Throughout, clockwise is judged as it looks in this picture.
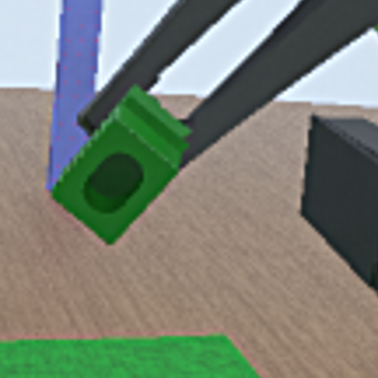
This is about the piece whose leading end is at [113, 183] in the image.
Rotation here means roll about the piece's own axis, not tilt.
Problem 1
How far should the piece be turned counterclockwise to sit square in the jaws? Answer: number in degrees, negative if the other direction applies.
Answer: -9
